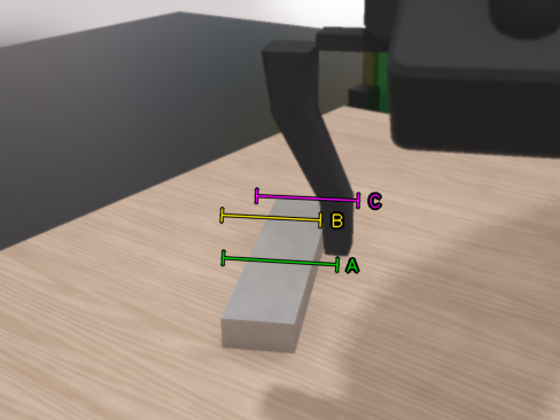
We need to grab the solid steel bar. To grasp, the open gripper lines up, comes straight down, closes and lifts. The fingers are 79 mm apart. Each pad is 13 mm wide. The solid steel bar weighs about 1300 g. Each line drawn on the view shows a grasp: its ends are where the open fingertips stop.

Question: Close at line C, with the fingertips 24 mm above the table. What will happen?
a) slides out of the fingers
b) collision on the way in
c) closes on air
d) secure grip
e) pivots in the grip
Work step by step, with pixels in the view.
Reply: Open fingertips: [256, 195] and [358, 200]
Way in: clear.
Between the pads: nothing. They close 4 mm short of it.
Answer: c
